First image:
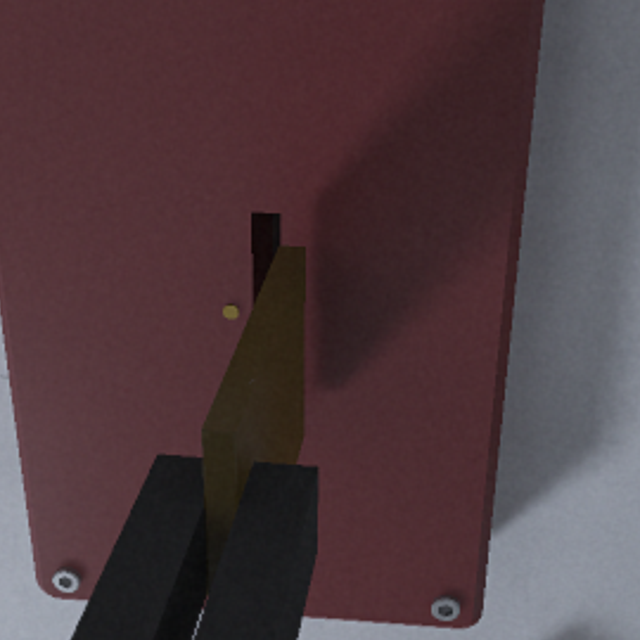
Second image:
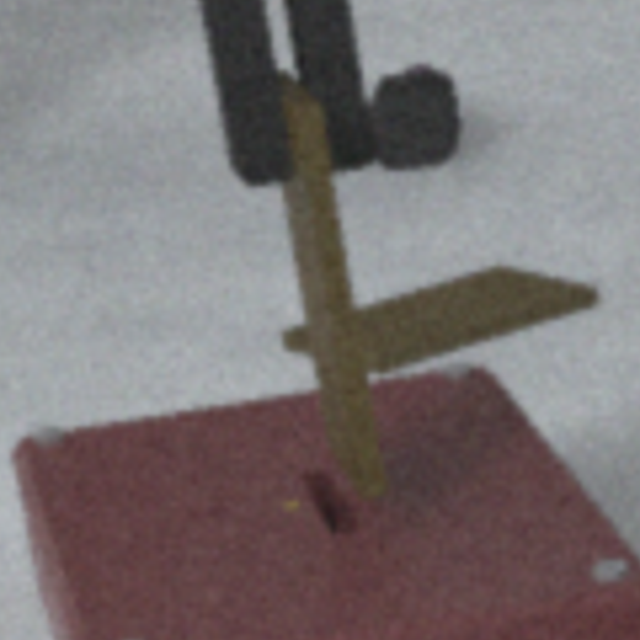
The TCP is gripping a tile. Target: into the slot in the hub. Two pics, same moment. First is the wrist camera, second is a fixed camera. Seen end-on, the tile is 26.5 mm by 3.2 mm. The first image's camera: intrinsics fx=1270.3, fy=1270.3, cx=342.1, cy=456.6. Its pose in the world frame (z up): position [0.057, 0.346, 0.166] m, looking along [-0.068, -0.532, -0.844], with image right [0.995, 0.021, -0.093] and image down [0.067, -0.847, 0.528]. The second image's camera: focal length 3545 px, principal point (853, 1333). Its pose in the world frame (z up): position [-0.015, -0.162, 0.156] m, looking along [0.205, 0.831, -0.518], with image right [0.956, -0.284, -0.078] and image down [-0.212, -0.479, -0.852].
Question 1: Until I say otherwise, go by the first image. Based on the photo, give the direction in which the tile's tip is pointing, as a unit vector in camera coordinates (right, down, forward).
[0.11, -0.51, 0.86]

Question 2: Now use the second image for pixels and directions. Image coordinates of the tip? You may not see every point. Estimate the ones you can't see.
(357, 471)

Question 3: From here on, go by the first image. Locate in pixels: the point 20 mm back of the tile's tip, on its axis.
(266, 421)

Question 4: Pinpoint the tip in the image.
(292, 344)

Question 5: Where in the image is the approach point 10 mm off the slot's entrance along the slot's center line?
(255, 348)

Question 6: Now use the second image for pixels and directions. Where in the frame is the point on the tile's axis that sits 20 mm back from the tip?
(328, 309)

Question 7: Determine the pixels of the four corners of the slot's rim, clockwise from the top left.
(298, 473), (326, 469), (362, 530), (332, 535)

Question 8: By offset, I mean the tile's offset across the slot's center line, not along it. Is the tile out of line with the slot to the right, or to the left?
right

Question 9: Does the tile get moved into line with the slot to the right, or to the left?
left

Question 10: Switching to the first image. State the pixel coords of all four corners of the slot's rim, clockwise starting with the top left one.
(251, 212), (281, 213), (282, 405), (254, 404)

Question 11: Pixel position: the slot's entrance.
(267, 313)

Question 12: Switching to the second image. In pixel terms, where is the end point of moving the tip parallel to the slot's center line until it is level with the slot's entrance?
(362, 501)

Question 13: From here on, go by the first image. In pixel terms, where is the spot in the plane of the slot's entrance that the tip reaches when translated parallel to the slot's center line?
(296, 331)

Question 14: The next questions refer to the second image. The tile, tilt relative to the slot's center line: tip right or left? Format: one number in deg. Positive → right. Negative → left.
1

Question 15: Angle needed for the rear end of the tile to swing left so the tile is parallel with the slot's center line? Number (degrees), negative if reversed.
-1

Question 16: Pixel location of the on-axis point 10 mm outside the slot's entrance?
(317, 422)

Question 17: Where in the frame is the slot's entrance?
(329, 501)

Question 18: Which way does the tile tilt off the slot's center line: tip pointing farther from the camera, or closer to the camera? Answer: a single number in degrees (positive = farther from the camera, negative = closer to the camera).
-1

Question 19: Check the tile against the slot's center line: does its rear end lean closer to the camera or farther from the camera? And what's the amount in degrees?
1° farther

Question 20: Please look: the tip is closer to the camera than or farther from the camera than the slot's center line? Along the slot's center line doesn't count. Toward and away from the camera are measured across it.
closer
